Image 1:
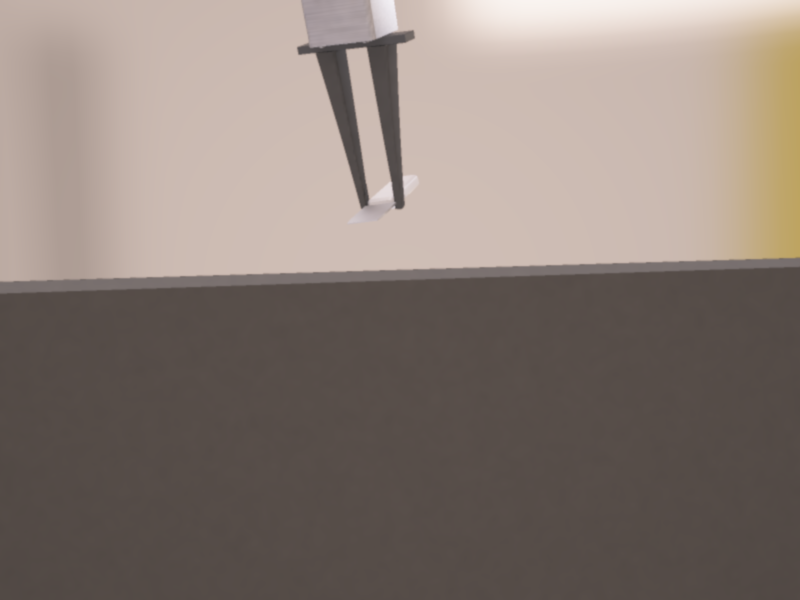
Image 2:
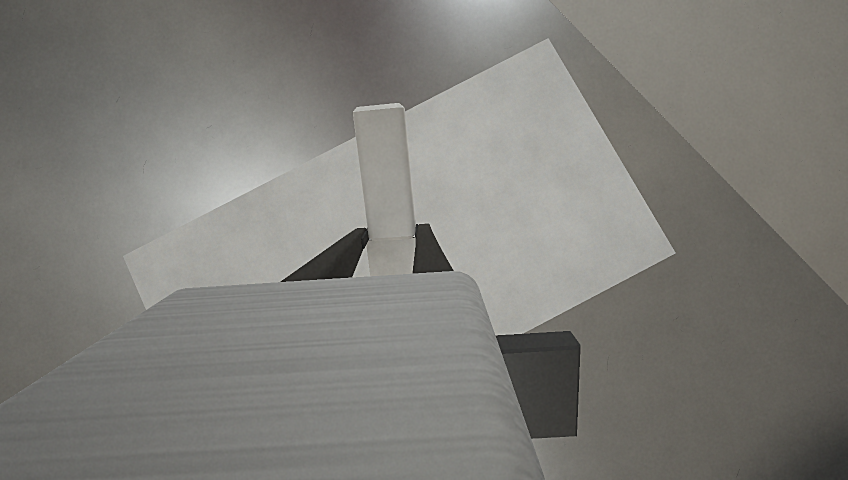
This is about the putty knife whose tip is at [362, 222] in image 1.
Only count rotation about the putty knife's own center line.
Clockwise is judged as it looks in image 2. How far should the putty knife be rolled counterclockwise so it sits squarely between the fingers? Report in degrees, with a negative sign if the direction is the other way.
6

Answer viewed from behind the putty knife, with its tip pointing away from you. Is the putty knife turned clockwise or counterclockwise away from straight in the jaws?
Clockwise

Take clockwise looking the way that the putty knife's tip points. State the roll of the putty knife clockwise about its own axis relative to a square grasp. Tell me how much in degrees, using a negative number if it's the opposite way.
6
